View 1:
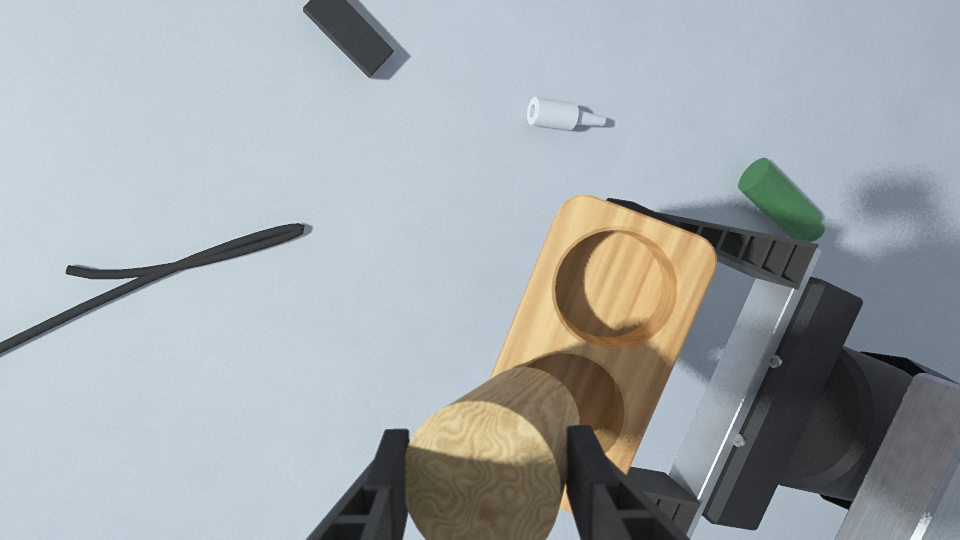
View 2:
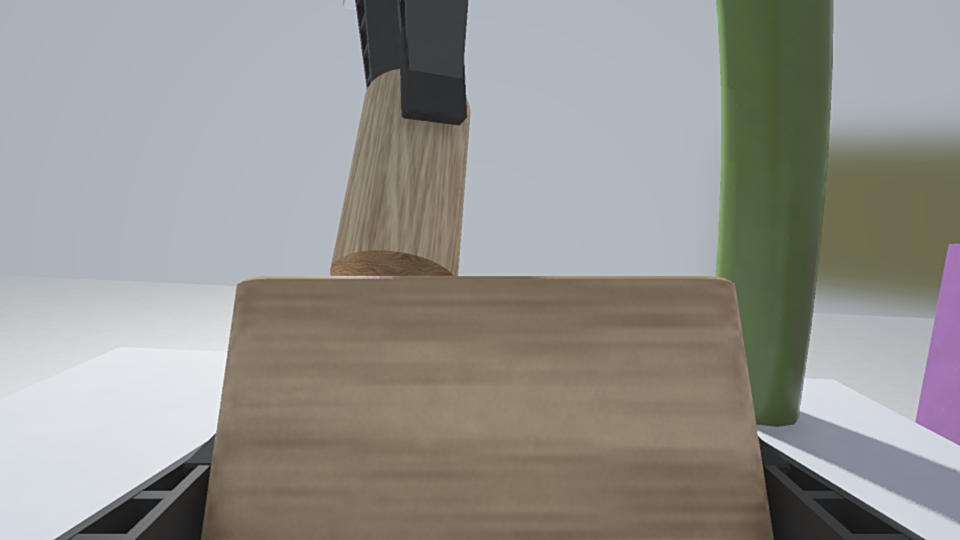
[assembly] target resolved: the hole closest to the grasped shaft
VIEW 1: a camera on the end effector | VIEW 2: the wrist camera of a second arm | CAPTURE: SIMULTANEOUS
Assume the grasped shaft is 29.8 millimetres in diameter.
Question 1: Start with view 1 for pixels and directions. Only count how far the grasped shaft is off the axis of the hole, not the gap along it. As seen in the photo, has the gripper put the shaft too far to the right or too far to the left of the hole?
It has put it too far to the left.

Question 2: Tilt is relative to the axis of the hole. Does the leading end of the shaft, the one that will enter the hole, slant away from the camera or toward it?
away

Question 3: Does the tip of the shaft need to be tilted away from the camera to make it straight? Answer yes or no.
no

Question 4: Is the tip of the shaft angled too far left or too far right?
Too far right

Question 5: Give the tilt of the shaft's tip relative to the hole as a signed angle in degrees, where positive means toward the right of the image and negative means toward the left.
+8°
